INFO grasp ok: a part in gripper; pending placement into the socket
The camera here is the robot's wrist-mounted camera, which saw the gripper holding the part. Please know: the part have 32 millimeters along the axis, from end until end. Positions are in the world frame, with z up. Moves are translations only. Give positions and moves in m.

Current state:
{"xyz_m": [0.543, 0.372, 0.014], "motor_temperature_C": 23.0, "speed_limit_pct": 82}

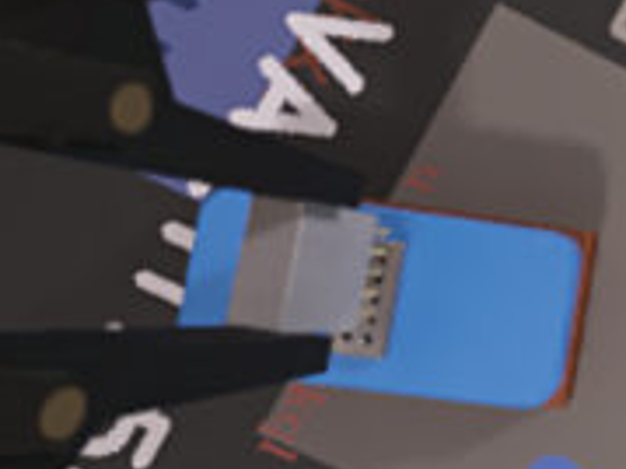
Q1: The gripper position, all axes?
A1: [0.543, 0.372, 0.014]

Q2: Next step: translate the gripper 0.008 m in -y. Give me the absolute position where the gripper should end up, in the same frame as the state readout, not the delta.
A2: [0.543, 0.364, 0.014]
